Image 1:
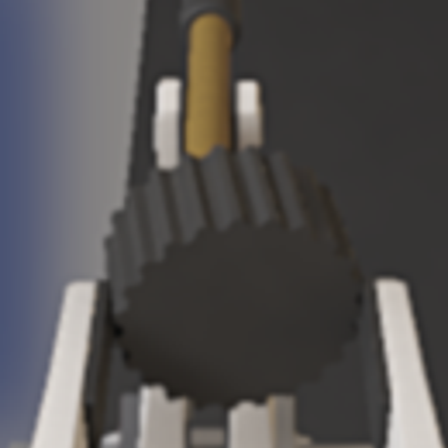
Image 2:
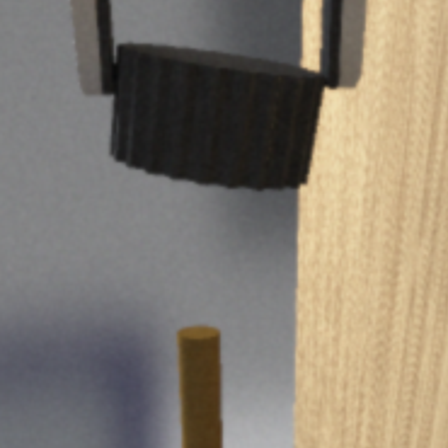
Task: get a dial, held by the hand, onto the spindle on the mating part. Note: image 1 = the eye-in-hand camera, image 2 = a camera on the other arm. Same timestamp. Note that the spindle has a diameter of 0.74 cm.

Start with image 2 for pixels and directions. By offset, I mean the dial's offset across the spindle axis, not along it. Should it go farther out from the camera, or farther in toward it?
Farther in toward the camera, 10.0 mm.
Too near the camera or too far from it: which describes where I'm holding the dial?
Too far from it.
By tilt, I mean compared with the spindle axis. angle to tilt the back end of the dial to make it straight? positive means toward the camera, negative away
-2°
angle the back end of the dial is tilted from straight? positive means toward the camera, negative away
+2°
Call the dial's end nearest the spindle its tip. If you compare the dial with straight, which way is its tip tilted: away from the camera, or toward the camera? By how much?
Away from the camera, 2 degrees
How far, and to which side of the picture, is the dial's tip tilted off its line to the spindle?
9° to the left
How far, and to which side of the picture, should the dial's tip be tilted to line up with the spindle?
9° to the right
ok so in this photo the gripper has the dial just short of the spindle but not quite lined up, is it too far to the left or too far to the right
too far to the right
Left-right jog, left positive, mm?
2.7 mm
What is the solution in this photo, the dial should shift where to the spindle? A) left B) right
A
